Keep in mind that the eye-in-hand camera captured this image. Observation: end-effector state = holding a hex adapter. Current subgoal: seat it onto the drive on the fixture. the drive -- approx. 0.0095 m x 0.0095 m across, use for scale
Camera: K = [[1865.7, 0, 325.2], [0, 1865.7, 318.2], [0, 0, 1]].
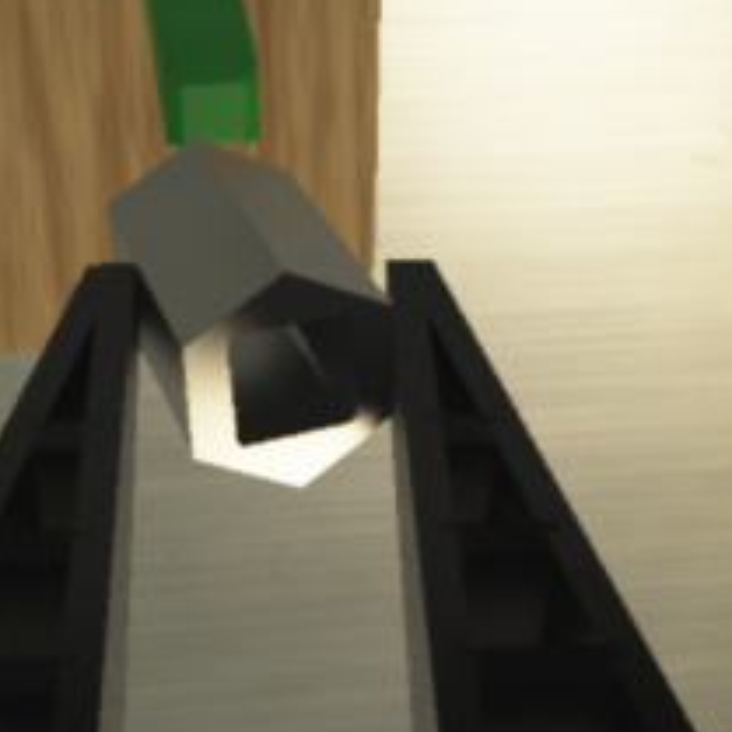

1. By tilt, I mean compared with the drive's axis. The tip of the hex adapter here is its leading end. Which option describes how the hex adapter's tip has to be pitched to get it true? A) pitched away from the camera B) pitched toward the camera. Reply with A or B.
B
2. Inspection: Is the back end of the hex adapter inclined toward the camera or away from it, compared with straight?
The back end is inclined 8° toward the camera.
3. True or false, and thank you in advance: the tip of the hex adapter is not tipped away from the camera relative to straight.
False
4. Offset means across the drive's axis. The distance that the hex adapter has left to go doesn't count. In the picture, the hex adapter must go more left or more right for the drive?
More right
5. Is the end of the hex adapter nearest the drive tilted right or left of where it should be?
left
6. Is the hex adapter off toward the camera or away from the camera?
toward the camera
